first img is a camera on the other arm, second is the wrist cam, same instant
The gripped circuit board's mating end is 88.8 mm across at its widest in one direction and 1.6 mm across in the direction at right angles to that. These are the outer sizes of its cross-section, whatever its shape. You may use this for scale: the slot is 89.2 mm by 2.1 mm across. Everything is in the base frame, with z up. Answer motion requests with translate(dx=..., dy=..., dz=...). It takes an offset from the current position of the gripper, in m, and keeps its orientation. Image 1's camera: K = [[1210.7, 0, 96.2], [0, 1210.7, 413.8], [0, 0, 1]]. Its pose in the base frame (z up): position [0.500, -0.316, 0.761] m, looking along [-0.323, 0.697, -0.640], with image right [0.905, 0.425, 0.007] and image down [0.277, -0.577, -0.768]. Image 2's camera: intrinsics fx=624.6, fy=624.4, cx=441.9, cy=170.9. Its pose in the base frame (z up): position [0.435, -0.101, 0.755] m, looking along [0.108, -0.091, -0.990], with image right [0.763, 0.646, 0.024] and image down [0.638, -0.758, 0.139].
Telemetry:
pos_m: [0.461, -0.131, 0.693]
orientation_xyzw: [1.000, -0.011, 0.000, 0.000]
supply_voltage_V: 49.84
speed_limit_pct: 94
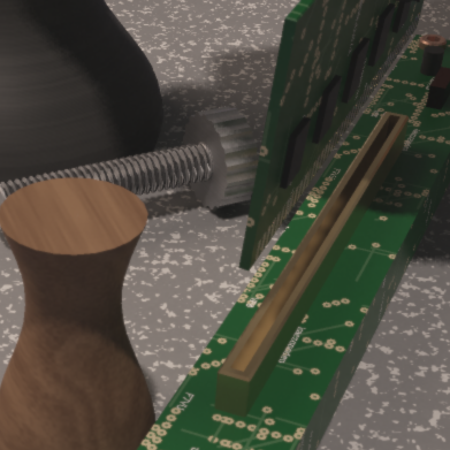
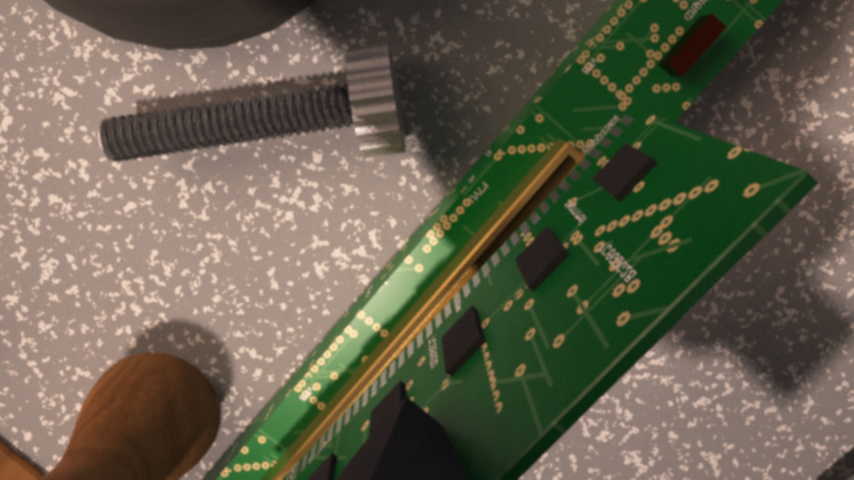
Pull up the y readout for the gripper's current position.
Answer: -0.131 m
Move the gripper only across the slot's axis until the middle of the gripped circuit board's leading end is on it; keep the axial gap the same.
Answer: translate(dx=0.002, dy=-0.010, dz=0.000)
